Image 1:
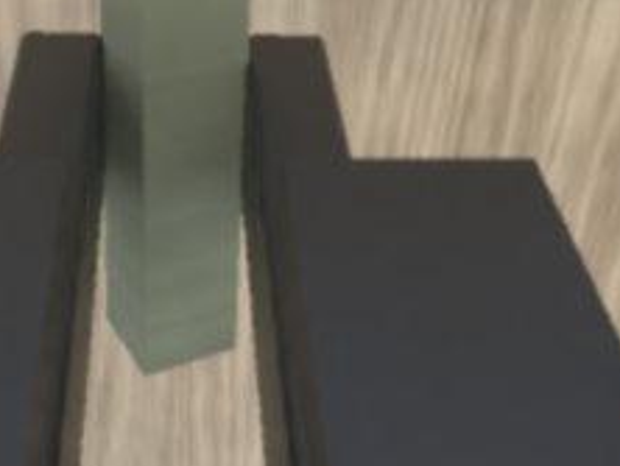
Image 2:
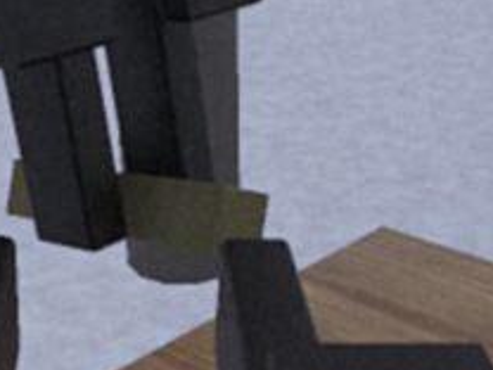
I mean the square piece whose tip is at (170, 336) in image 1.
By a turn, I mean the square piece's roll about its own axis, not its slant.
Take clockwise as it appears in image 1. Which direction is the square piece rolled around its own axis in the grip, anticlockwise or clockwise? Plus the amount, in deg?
Anticlockwise, 24°

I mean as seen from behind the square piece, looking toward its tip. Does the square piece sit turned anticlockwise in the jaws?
Yes
